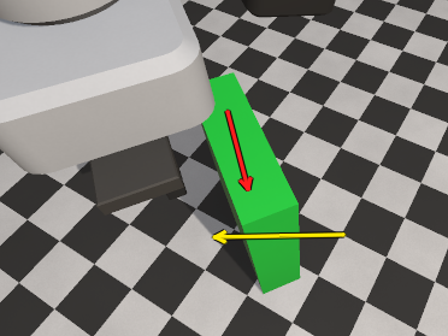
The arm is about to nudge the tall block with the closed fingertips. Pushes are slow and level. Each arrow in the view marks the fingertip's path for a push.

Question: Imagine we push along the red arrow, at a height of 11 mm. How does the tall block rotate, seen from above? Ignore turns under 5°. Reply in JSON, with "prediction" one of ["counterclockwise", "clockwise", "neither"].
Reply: {"prediction": "neither"}
